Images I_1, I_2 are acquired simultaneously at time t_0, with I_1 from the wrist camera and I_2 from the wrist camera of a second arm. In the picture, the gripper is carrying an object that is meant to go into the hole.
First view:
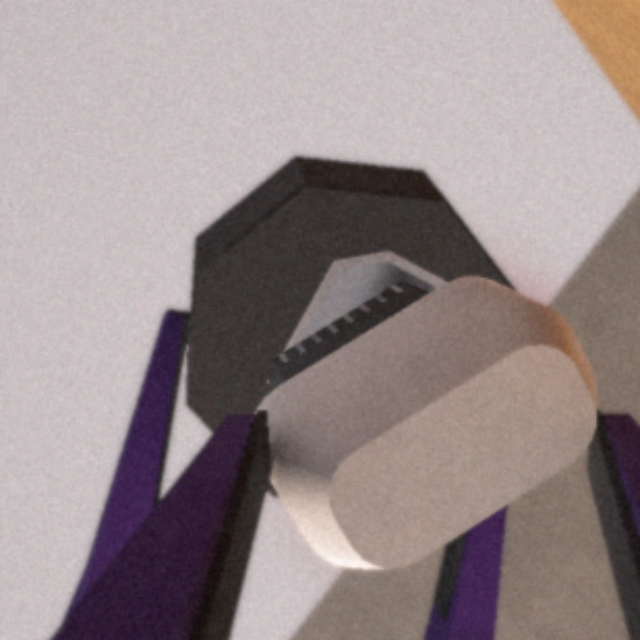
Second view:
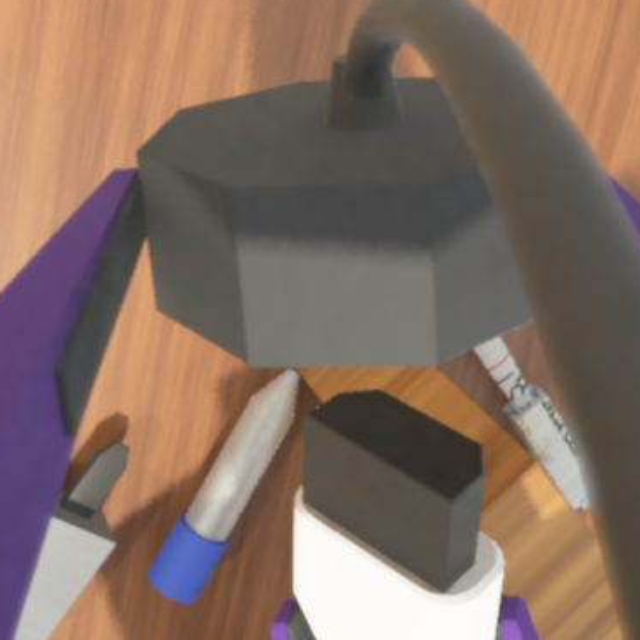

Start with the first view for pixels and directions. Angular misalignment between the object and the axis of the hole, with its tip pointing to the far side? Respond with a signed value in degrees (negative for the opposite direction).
+5
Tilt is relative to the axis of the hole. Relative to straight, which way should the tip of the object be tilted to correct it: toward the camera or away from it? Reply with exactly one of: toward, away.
toward
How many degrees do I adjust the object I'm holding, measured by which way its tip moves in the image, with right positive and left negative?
9°
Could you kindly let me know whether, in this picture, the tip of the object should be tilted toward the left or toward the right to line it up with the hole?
The tip should be tilted toward the right.
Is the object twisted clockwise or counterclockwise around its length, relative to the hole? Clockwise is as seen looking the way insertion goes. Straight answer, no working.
Clockwise
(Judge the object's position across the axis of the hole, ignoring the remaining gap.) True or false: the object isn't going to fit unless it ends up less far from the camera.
False
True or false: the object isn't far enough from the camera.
True
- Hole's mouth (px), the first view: (349, 347)
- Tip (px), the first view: (360, 361)
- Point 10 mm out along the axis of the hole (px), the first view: (359, 377)
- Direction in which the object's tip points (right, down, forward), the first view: [-0.29, -0.28, 0.92]
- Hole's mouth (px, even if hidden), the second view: (373, 276)
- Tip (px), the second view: (402, 434)
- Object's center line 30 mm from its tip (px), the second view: (389, 627)
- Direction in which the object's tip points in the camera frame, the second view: [0.03, -0.89, -0.46]
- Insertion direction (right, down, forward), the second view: [-0.06, -0.94, -0.33]
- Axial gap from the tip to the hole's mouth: 21.3 mm
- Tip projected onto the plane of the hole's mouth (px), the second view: (394, 255)
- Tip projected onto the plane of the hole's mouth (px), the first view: (339, 299)
